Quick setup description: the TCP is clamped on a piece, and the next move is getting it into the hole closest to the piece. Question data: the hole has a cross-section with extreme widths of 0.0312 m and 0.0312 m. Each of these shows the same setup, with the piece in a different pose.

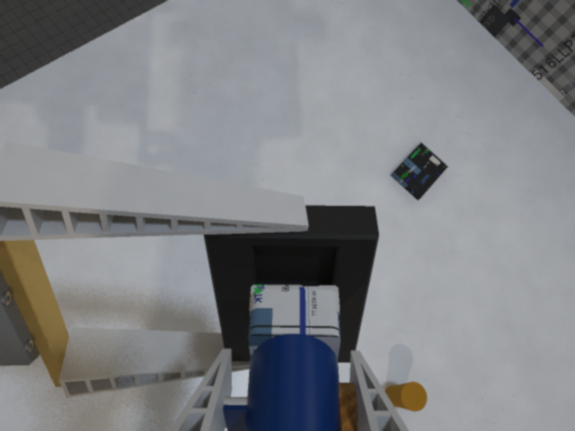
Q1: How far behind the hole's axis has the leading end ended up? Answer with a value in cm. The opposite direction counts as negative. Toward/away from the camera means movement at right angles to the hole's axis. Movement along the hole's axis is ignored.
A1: 0.00
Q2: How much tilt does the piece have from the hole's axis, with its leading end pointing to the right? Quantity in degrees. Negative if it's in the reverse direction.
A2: 0
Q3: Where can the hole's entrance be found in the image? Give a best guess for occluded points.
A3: [294, 273]
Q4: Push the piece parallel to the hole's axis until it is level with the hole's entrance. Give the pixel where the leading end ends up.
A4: [294, 273]
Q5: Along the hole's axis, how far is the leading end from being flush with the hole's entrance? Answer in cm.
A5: 1.59 cm

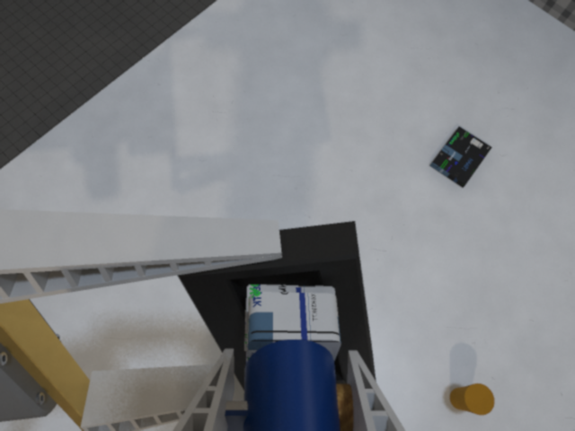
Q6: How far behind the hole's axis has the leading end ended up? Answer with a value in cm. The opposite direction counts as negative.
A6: -0.03
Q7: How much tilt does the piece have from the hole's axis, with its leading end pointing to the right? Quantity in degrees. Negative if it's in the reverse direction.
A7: -3
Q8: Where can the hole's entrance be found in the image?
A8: [281, 301]
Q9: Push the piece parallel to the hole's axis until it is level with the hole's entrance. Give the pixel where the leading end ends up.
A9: [287, 301]
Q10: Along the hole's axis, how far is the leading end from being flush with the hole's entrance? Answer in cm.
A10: 0.19 cm

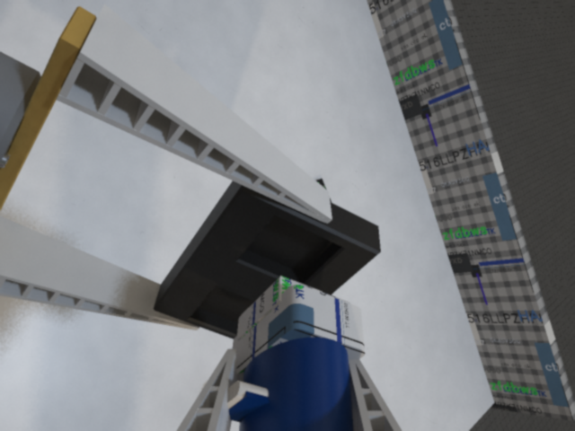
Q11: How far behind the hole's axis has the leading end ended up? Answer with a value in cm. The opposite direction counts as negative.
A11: -0.21
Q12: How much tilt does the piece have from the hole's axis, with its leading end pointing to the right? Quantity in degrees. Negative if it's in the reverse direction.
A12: -3
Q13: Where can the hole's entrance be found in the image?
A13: [289, 254]
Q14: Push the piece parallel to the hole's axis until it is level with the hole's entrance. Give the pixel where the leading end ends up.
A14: [297, 252]
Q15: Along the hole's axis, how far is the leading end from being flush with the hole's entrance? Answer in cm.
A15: 2.74 cm
